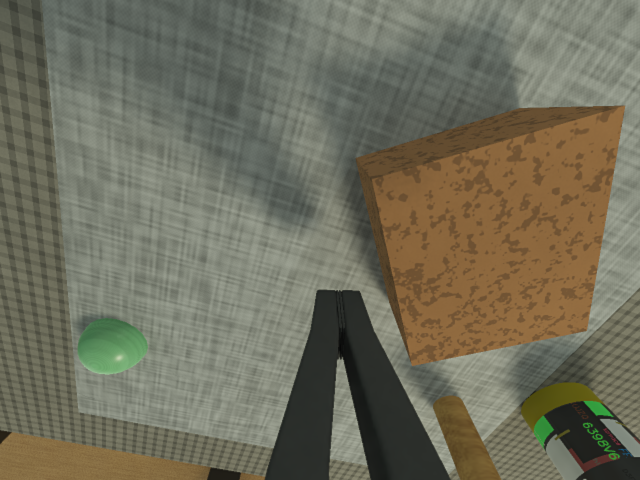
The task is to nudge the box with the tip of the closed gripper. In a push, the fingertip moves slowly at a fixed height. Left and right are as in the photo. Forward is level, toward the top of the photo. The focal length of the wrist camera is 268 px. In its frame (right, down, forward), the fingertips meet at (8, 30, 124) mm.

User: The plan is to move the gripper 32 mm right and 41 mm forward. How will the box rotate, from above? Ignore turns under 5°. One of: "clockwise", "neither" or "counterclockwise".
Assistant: clockwise

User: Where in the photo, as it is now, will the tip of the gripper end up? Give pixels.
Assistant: (420, 221)
